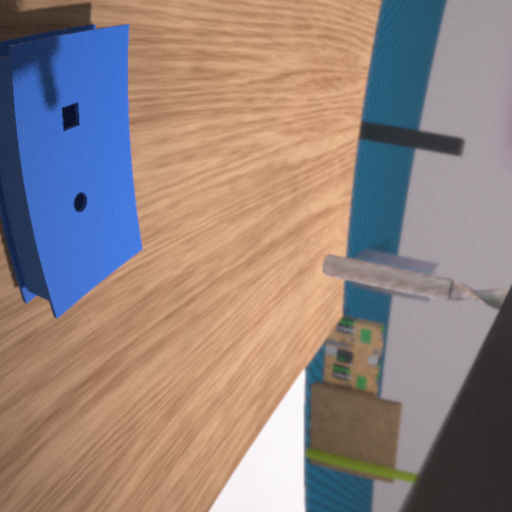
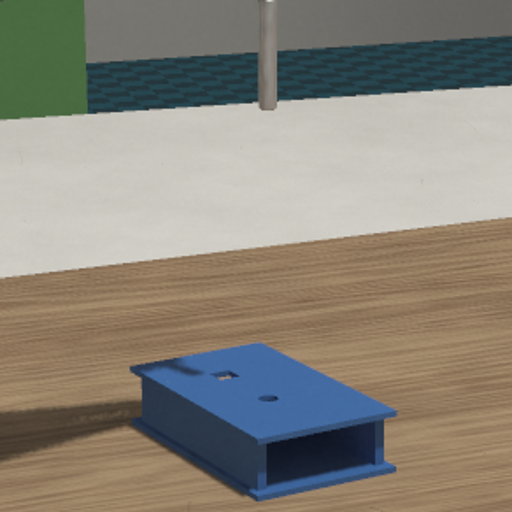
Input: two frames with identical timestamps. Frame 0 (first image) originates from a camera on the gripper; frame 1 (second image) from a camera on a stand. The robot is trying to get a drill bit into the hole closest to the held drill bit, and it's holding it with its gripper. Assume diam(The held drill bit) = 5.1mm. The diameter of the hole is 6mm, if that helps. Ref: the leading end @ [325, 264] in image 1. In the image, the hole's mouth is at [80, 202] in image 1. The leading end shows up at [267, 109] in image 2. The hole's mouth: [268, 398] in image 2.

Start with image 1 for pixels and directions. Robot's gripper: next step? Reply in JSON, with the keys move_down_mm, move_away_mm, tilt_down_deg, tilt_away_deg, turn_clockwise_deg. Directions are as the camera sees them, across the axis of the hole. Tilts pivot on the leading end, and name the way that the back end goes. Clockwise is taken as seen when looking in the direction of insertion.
{"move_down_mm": -0.2, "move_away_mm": 0.1, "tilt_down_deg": 0, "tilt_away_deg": 0, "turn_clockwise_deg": 0}
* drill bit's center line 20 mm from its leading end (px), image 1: [406, 281]
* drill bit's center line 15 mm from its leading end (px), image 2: [267, 55]
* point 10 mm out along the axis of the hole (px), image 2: [268, 366]
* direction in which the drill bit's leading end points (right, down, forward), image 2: [0.04, 0.93, 0.37]
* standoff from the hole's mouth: 85.4 mm
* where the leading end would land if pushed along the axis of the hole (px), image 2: [268, 398]
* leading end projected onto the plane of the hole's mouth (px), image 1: [80, 202]
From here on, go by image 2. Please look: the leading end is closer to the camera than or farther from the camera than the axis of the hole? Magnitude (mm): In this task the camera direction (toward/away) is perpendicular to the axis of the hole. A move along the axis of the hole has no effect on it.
0.1 mm closer
